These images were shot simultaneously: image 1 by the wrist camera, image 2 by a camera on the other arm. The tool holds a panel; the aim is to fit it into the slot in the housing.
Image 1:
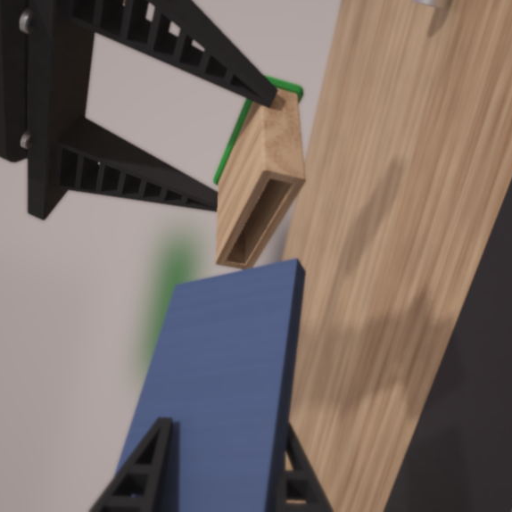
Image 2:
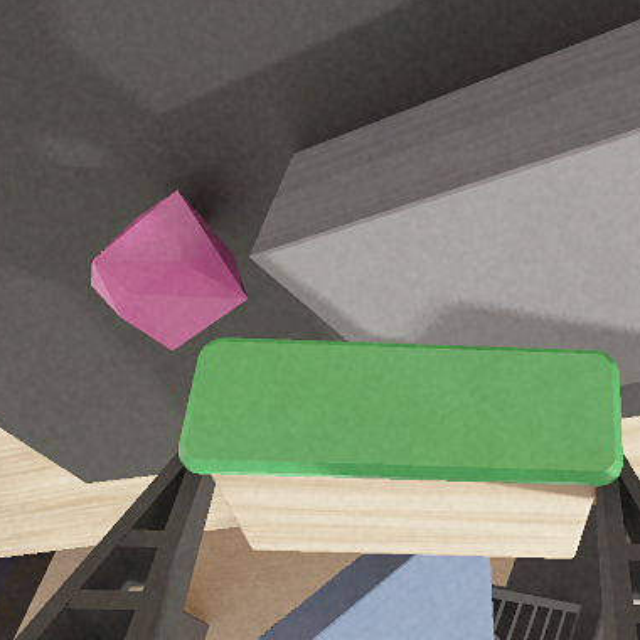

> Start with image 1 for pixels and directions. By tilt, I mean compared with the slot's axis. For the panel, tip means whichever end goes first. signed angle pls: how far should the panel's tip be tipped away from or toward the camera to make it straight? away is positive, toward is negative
-7°
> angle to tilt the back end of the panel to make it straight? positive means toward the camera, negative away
-7°
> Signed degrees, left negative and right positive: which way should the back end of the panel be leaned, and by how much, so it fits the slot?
+10°
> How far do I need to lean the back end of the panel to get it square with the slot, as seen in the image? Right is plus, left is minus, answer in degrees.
10°
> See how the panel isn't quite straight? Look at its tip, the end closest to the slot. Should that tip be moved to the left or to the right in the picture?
Left
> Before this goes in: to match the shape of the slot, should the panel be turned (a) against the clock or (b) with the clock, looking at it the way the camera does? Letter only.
a
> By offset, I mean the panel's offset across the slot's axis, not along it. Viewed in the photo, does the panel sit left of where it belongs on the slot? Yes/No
Yes
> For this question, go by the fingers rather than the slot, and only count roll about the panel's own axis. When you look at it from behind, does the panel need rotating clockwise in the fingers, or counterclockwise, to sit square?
clockwise
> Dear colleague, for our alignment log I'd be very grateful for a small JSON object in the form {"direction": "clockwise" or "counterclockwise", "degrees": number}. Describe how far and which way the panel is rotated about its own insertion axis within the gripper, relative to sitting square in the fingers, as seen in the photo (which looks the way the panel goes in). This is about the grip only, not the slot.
{"direction": "counterclockwise", "degrees": 28}
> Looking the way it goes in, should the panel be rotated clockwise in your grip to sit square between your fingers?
Yes
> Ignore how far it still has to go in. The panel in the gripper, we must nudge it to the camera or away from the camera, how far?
To the camera, 3.7 mm.
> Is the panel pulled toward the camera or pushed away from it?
pushed
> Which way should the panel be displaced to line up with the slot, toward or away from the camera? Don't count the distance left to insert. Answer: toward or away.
toward
